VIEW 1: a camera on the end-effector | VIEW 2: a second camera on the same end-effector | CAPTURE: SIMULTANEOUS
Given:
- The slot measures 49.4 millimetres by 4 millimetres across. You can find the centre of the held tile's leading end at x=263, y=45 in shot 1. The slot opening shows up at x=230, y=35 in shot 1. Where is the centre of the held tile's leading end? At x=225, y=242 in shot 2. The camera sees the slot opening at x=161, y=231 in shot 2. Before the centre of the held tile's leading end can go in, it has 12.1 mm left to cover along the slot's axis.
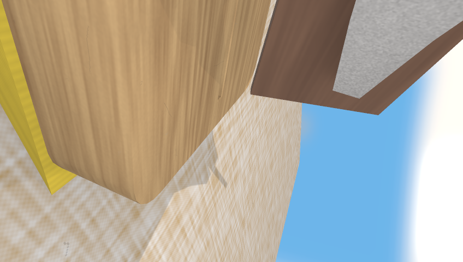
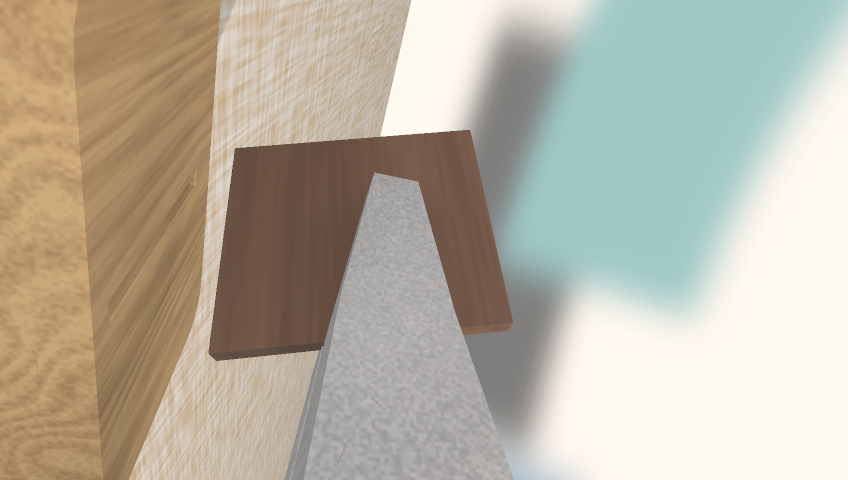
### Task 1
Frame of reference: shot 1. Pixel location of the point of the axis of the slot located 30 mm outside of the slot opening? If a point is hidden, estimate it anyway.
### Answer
x=317, y=60
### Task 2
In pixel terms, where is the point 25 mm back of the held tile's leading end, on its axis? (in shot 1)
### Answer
x=337, y=58
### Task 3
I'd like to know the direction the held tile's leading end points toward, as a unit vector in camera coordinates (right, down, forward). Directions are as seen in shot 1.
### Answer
[-0.99, -0.15, -0.05]
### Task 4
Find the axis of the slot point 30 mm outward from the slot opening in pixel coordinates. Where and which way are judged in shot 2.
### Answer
x=313, y=256
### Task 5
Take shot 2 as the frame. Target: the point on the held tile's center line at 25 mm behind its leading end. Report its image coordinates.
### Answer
x=348, y=231
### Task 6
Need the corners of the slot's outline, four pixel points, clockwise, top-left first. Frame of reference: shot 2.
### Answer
x=196, y=171, x=195, y=186, x=109, y=322, x=109, y=302
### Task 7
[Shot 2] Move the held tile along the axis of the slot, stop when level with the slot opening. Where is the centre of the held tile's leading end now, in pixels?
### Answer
x=161, y=231
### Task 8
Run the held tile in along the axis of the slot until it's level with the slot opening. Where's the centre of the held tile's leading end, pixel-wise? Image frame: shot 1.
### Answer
x=230, y=35
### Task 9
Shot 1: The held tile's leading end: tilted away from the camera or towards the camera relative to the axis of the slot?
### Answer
towards
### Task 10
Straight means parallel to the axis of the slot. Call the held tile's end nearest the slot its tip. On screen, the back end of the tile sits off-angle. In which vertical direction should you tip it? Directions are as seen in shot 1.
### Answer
Down
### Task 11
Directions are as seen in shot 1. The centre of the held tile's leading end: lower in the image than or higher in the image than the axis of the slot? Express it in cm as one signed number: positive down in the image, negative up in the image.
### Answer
0.00
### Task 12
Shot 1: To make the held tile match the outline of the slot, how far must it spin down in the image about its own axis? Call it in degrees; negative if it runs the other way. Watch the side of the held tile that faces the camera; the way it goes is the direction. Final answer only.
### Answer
-25
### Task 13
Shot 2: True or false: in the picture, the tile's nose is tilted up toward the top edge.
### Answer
False
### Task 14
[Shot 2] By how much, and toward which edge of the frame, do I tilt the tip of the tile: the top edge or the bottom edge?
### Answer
15° toward the top edge
